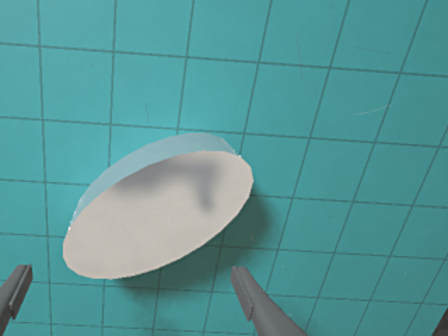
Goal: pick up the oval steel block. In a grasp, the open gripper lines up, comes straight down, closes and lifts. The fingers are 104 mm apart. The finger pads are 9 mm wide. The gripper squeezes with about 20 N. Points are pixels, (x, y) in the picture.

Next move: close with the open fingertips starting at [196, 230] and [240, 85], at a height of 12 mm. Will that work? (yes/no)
no
